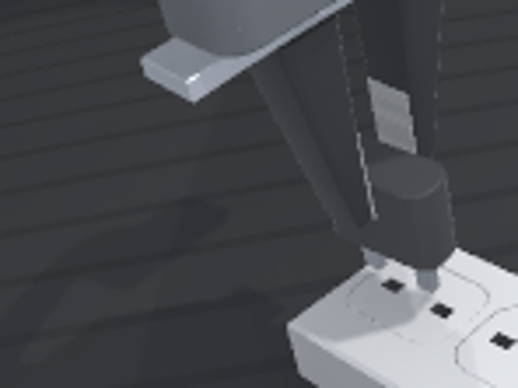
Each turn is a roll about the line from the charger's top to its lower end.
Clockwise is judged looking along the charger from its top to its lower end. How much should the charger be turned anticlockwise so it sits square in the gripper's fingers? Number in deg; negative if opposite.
-6
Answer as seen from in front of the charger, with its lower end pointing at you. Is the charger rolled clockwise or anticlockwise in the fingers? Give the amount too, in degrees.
Clockwise, 6°
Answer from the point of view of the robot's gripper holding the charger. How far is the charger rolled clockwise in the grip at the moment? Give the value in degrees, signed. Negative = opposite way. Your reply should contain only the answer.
-6
